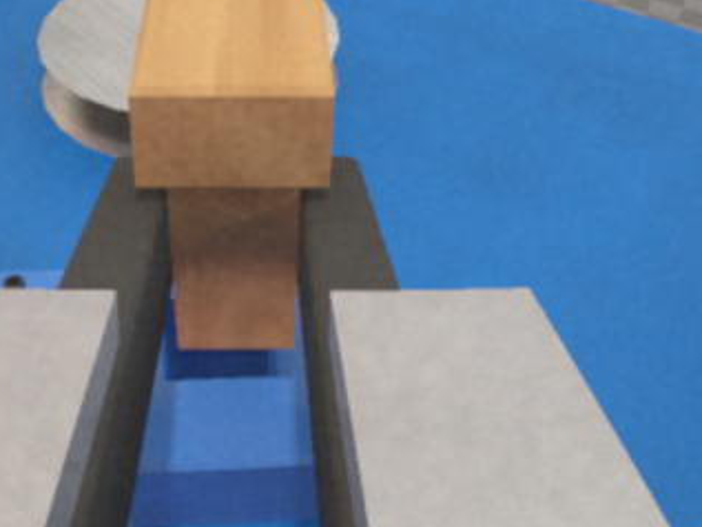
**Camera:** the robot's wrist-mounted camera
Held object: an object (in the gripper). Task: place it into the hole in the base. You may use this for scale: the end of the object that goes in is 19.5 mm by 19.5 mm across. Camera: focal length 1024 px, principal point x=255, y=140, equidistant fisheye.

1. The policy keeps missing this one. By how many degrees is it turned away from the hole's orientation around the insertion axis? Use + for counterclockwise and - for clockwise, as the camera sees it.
-4°
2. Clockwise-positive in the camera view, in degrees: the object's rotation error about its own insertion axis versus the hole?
4°
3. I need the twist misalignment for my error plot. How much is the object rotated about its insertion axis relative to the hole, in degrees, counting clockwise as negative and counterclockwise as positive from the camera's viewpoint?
-4°
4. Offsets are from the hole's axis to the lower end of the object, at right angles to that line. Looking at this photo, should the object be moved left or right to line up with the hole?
It should be moved left.
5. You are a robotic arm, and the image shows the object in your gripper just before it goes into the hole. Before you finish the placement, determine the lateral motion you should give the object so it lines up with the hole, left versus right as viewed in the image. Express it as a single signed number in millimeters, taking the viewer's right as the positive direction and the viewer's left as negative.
-3 mm
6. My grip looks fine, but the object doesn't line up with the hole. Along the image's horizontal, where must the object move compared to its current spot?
To the left of it.
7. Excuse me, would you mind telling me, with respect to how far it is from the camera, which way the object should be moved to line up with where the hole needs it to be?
Farther from the camera
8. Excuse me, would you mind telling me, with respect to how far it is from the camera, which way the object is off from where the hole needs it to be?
Too near the camera
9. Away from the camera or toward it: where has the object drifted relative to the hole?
Toward it
